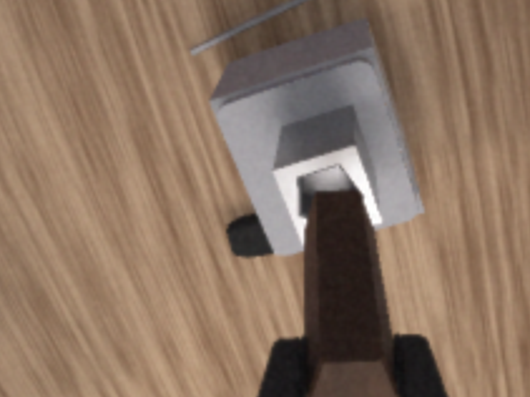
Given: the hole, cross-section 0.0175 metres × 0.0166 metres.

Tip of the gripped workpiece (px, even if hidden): (338, 216)
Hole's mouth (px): (328, 196)
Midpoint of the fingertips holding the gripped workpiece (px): (350, 343)
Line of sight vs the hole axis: 25.7°
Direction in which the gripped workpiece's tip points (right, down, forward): [-0.04, -0.59, 0.80]
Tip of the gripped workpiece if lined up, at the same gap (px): (327, 233)
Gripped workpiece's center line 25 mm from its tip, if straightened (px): (338, 268)
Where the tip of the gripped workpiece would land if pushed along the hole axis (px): (338, 180)
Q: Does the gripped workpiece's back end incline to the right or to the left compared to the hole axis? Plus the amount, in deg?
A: 2.0° right
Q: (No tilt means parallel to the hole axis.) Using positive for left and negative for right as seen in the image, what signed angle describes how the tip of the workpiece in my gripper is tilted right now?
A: 2.0°
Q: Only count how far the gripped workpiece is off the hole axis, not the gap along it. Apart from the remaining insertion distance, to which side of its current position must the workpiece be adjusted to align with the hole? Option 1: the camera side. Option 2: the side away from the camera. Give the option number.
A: 2
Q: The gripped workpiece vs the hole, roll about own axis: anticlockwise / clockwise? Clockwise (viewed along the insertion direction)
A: Clockwise
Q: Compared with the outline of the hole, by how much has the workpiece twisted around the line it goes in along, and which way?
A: Clockwise, 16.6°.
